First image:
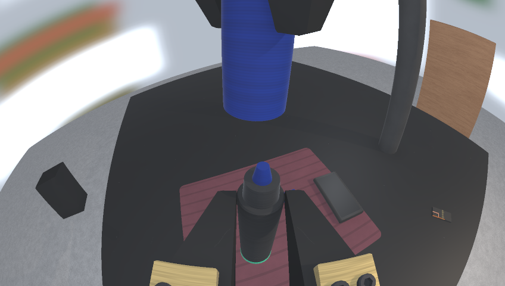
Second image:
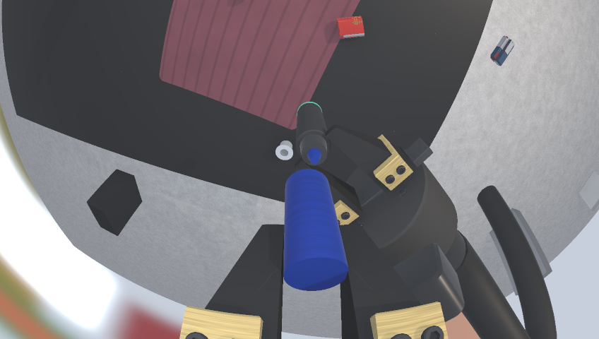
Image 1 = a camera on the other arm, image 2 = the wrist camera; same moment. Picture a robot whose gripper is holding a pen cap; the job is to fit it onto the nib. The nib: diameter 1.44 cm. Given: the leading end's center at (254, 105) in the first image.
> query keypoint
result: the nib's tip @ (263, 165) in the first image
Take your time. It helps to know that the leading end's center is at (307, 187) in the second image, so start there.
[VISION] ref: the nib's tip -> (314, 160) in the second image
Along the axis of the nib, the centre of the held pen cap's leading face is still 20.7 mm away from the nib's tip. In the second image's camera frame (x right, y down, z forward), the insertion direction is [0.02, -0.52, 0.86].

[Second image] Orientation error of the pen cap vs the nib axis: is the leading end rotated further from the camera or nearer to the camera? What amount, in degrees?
1° nearer

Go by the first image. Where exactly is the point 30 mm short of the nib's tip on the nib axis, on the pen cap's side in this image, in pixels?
(268, 76)

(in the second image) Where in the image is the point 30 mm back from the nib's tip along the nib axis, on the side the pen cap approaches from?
(318, 200)

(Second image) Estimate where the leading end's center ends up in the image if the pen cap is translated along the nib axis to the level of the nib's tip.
(306, 161)

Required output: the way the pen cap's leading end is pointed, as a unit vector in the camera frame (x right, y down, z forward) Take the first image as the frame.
[-0.03, 0.78, 0.63]

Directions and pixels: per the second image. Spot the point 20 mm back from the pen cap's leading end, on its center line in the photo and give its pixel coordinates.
(310, 222)

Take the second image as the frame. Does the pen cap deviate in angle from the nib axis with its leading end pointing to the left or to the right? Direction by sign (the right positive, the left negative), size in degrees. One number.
-2

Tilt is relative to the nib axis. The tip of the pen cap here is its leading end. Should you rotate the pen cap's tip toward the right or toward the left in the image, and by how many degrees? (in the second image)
Toward the right, 2°

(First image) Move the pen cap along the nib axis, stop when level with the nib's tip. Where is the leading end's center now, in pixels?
(253, 160)

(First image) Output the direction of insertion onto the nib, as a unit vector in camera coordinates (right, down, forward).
[-0.01, 0.80, 0.60]
